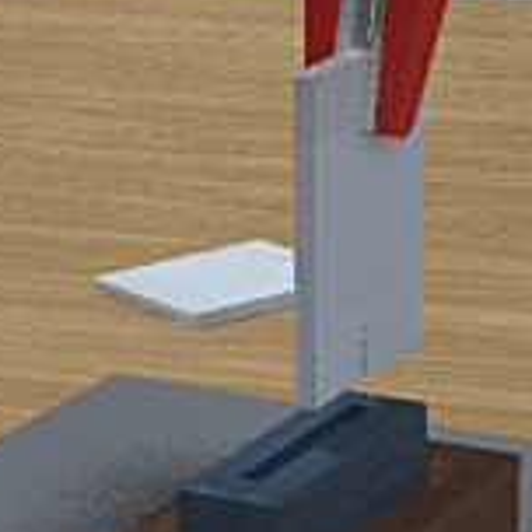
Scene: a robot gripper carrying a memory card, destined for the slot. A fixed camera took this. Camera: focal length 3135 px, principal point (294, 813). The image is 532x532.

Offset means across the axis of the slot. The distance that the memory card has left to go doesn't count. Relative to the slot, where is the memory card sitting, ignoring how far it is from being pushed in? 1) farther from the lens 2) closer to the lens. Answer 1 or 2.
1
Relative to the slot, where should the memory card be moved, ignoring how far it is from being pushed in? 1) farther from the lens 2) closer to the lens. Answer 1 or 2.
2
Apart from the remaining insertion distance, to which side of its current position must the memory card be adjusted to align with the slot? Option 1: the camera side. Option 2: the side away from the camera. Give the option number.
1
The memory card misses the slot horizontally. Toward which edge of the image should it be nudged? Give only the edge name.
left
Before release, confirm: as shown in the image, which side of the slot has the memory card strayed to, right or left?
Right
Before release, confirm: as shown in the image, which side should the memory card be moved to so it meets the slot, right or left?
Left
